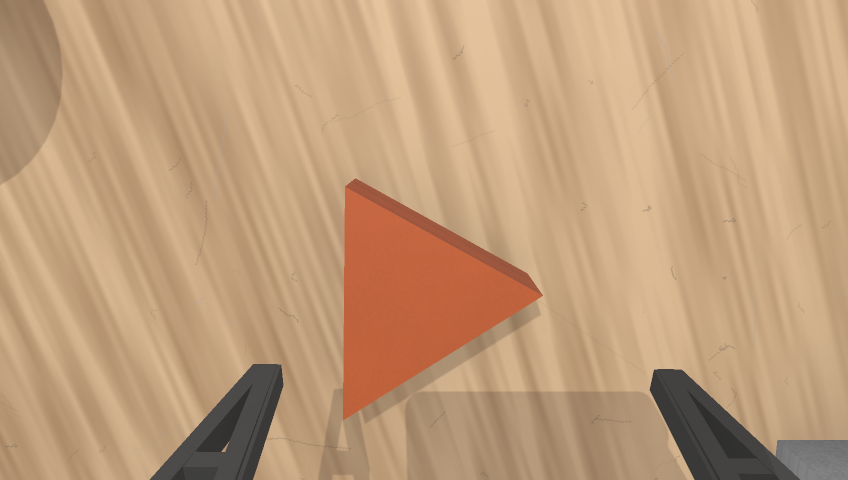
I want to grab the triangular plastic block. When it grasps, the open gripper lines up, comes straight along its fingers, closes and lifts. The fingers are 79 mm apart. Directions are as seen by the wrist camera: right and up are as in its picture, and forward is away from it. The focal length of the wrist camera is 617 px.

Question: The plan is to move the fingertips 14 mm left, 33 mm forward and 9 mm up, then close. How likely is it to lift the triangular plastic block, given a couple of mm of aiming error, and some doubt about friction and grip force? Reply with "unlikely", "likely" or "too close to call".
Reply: too close to call
